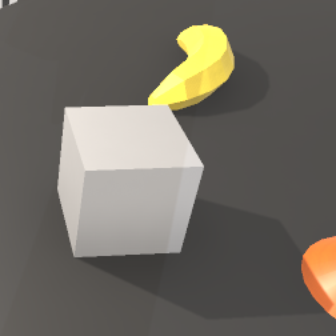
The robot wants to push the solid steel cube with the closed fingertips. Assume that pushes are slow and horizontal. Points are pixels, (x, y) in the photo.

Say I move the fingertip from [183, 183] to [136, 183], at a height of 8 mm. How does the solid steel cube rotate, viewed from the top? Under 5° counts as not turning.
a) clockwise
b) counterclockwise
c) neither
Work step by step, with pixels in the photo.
In the photo, it goes mostly left.
The center of mass is at [121, 179]. Projected to the push's height, it's at [116, 208].
The push's line passes above the center of mass.
Pushing left, above the center of mass, turns it counterclockwise.
Answer: b
